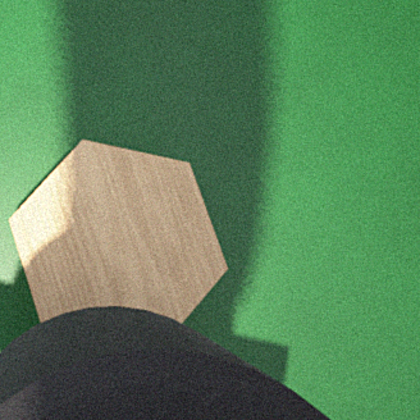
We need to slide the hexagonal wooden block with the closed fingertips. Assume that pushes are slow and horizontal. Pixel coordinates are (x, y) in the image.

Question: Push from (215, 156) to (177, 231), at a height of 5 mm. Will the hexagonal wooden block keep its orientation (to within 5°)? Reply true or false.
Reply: false
